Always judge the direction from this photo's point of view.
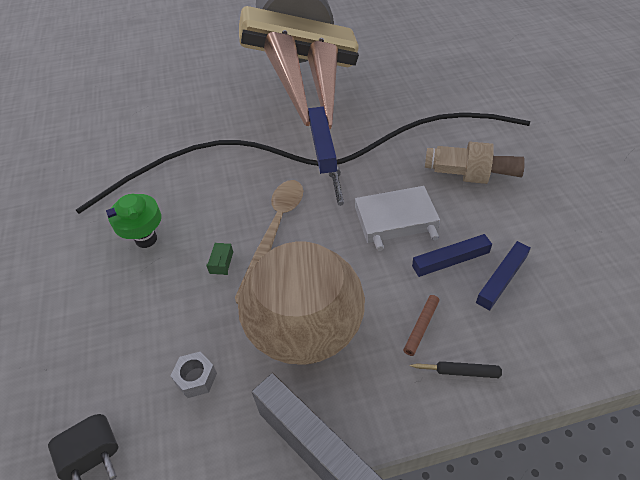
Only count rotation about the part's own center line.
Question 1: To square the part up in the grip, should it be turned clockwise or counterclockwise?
clockwise
